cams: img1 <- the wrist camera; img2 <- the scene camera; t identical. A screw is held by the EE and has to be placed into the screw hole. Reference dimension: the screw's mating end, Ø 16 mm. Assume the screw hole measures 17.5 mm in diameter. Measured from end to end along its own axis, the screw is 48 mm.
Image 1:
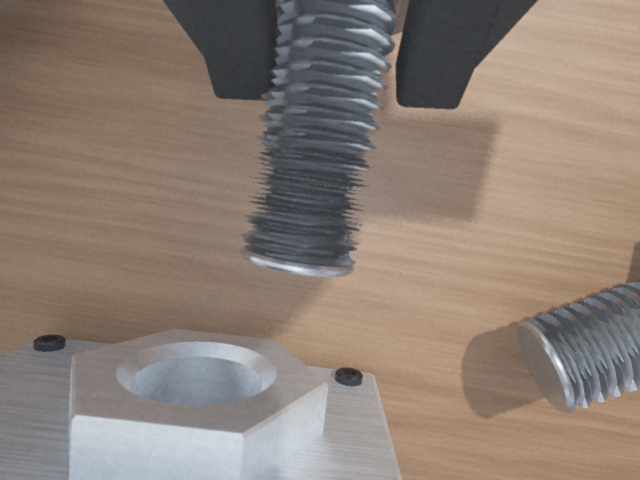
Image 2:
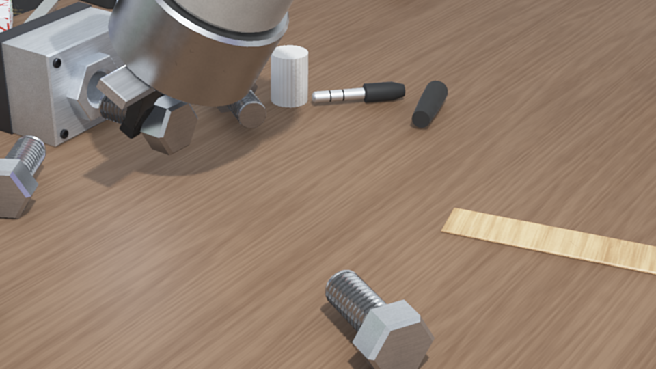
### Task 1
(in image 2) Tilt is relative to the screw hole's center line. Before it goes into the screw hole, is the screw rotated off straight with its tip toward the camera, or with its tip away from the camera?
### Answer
It's rotated with its tip away from the camera.
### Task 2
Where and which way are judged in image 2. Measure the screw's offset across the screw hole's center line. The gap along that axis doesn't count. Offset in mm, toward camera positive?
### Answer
9.9 mm
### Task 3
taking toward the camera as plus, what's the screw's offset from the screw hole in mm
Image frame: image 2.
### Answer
+9.9 mm
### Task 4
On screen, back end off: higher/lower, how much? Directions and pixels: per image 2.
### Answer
Lower, 2°
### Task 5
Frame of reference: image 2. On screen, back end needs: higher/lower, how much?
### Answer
Higher, 2°
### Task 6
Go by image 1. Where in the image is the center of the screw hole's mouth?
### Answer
(200, 368)
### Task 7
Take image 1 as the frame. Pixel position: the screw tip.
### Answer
(296, 263)
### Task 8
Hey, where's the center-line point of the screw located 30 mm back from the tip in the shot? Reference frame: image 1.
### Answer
(334, 34)
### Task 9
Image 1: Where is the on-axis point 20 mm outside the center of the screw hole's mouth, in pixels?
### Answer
(212, 223)
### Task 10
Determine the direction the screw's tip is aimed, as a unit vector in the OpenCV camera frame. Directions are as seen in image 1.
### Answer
[-0.16, 0.98, 0.10]
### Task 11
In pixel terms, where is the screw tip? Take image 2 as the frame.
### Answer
(109, 103)
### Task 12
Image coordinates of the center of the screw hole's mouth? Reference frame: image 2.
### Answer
(100, 88)
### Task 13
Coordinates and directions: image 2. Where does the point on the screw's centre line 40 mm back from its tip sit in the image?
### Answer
(168, 123)
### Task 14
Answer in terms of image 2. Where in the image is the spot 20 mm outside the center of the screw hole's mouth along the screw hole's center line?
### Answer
(130, 97)
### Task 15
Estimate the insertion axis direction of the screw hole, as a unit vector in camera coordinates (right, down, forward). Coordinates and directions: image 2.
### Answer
[-0.85, -0.26, 0.46]
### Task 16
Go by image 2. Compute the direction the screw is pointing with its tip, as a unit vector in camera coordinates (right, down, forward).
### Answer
[-0.82, -0.28, 0.50]
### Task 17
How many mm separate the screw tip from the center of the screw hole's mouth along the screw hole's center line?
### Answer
15.9 mm
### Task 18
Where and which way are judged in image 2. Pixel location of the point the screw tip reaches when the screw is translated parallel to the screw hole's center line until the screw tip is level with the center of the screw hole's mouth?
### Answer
(85, 96)
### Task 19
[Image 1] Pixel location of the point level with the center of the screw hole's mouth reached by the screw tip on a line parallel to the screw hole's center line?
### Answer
(284, 376)
